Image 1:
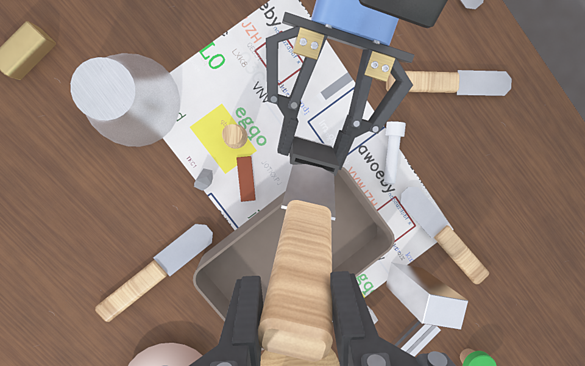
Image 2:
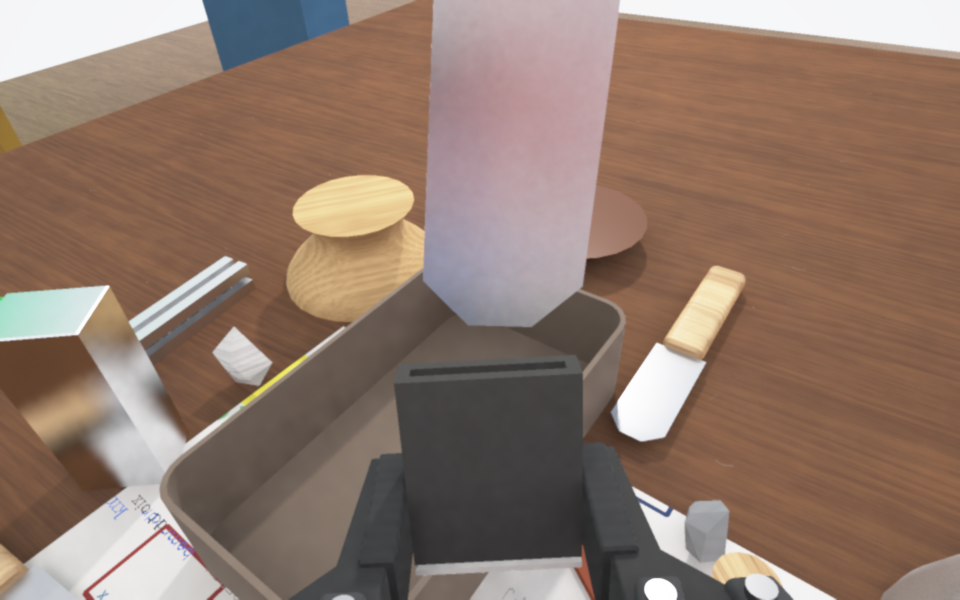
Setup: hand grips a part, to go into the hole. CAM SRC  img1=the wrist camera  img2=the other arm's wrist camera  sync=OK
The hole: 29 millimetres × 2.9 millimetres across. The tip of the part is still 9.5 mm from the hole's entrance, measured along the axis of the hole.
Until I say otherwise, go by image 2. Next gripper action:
Tilt the part's tail end 7.0 degrees left, pivoting on its tip. Turn it 4.9 degrees clockwise, as seen from its tail end. Shift the part 3 mm left and 2 mm away from the camera. Then guide it straight in.
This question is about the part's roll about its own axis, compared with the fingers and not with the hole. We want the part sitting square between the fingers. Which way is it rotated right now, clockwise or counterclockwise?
Right now it's rotated clockwise, by 14.4°.
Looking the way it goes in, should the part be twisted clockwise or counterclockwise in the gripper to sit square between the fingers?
It should be twisted counterclockwise in the gripper.
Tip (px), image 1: (313, 166)
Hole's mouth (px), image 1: (314, 165)
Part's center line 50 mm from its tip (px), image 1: (309, 198)
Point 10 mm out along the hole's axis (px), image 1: (316, 170)
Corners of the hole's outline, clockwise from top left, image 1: (295, 157), (335, 168), (333, 172), (294, 161)
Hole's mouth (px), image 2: (487, 368)
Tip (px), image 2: (499, 325)
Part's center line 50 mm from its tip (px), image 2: (526, 14)
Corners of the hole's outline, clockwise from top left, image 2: (410, 369), (564, 361), (567, 368), (409, 376)
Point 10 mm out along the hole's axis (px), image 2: (485, 318)
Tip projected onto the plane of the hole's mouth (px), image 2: (501, 373)
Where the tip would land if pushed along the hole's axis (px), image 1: (312, 161)
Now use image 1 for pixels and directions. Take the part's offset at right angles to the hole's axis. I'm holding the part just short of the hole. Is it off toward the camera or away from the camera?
It's off toward the camera.
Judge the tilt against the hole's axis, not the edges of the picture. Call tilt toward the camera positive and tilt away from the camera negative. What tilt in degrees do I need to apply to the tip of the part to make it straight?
+3.3°
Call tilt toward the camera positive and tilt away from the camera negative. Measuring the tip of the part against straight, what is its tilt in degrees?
-3.3°
